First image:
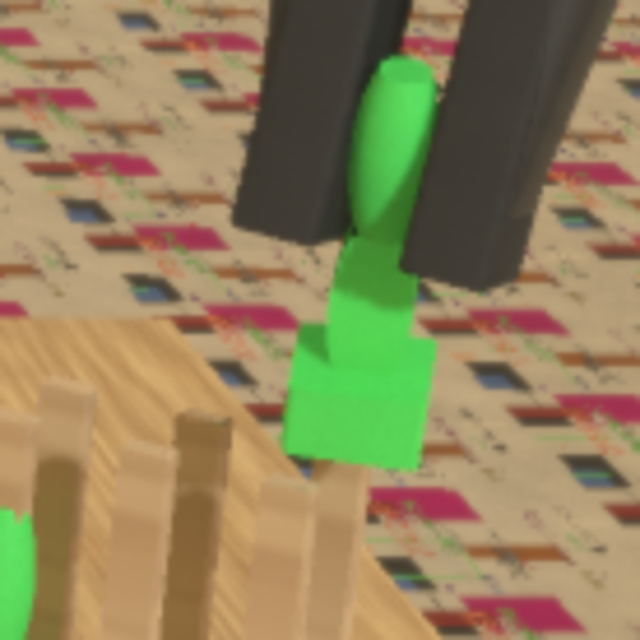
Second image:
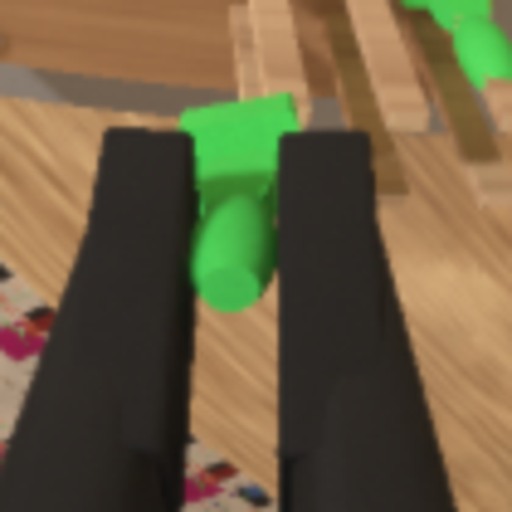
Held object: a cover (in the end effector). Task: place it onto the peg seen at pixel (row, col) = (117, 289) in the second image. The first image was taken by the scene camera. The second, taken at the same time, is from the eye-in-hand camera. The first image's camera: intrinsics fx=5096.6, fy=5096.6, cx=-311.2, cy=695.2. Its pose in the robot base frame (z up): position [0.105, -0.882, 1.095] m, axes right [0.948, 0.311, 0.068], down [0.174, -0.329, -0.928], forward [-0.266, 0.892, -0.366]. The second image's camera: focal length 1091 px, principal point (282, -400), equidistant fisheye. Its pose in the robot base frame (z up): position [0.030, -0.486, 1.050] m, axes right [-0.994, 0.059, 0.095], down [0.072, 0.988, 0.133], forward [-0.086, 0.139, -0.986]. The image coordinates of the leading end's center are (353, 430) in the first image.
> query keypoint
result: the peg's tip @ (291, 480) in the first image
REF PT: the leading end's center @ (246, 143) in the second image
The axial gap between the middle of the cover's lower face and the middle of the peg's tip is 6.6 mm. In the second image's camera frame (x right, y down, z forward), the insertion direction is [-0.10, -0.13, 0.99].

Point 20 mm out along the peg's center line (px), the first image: (314, 288)
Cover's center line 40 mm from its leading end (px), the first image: (403, 92)
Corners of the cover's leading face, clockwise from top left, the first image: (290, 387), (427, 407), (416, 475), (278, 454)
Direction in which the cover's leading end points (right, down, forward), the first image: [-0.03, 0.76, 0.65]
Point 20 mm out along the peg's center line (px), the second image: (307, 215)
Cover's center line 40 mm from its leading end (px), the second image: (231, 278)
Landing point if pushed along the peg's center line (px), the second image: (242, 113)
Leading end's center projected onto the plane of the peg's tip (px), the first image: (345, 493)

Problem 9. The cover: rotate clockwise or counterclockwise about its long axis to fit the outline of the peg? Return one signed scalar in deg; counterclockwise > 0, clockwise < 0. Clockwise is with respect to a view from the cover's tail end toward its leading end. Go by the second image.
-20

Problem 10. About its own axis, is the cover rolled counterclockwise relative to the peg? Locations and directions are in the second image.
Yes

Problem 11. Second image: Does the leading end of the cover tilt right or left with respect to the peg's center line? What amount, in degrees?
Right, 3°

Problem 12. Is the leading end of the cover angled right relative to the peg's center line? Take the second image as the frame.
Yes

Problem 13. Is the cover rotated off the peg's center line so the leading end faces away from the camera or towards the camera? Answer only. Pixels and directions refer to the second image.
Away

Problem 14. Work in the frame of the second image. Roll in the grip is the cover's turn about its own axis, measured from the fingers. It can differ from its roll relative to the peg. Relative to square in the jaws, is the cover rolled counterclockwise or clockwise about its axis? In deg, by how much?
Counterclockwise, 12°

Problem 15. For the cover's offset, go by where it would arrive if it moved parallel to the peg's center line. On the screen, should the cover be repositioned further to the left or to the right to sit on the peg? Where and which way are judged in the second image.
It should be repositioned further to the right.

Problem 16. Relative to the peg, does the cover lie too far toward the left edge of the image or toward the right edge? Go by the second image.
It lies too far toward the left edge.
